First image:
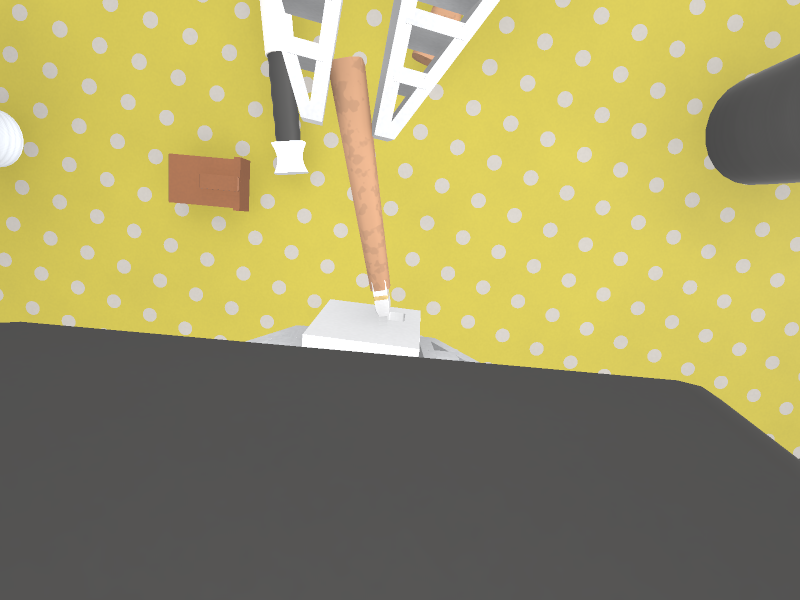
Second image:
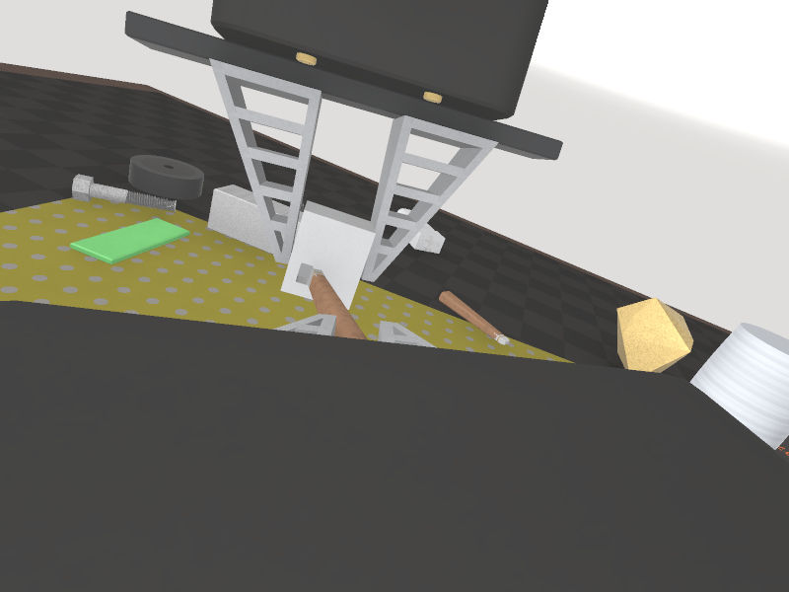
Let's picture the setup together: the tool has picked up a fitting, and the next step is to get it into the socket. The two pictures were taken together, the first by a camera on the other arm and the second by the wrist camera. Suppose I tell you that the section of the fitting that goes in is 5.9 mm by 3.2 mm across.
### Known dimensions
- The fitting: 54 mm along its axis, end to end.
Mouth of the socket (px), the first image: x=396, y=316
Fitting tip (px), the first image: x=384, y=313
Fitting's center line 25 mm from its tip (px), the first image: x=368, y=206
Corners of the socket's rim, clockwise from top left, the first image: x=388, y=311, x=405, y=313, x=404, y=321, x=386, y=319
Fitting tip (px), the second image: x=313, y=275
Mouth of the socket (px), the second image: x=304, y=274
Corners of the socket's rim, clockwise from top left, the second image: x=301, y=262, x=313, y=266, x=307, y=285, x=295, y=281
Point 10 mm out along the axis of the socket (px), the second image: x=302, y=285
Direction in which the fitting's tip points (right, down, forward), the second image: [-0.35, -0.44, 0.83]
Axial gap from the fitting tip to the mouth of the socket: 0 mm
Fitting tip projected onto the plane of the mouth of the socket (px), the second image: x=313, y=275
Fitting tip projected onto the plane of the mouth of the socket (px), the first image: x=384, y=315
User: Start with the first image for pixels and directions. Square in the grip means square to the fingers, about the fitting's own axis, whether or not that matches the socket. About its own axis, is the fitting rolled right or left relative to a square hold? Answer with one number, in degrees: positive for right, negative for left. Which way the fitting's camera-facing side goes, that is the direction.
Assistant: -11.6
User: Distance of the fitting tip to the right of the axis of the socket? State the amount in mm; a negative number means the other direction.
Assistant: -3
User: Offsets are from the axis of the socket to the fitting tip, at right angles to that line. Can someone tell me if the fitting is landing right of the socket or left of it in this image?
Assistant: It's landing left of it.
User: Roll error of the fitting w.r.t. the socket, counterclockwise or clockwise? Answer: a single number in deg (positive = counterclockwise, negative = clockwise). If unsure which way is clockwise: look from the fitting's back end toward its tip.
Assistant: +1.3
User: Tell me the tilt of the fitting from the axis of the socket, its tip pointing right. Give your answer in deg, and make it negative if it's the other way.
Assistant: +14.6
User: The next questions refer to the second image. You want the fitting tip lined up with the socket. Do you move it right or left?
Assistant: Left
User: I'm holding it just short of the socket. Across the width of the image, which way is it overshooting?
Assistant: To the right.
